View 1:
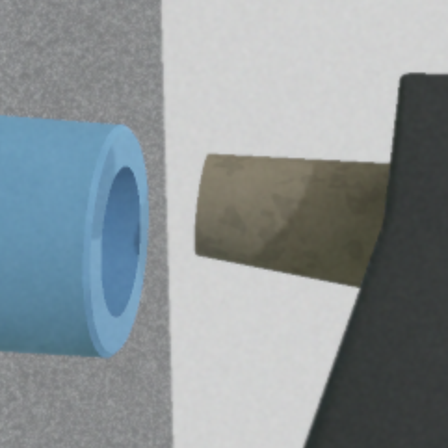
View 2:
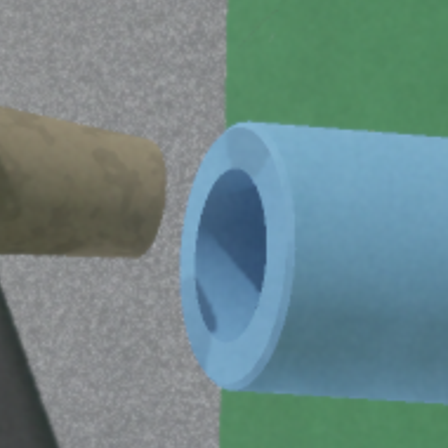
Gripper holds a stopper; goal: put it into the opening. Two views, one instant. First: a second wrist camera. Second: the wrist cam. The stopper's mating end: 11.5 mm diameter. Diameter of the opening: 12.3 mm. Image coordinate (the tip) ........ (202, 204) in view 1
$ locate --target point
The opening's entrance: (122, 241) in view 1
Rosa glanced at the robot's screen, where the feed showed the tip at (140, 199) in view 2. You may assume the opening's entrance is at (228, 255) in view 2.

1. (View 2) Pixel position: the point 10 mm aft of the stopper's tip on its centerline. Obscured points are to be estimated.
(6, 181)

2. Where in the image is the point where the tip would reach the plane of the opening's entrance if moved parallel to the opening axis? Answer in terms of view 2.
(216, 204)

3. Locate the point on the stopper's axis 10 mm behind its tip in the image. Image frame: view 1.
(323, 219)

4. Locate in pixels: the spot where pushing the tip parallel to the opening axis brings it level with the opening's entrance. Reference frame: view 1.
(132, 199)

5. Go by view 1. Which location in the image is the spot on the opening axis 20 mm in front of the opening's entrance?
(370, 259)

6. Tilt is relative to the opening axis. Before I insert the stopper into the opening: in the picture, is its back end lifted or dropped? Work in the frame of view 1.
Dropped

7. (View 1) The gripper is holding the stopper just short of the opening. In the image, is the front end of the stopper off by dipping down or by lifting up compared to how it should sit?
up

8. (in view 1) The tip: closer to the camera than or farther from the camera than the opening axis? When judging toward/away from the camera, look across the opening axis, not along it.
Farther

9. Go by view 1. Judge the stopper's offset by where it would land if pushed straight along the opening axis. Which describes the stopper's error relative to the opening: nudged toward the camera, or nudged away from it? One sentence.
It's nudged away from the camera.

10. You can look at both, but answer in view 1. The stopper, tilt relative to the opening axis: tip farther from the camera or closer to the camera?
Closer

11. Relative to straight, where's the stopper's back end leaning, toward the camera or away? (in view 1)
It's leaning away from the camera.

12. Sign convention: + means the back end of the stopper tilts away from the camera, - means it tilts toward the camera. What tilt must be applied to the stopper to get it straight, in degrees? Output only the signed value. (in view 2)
+4
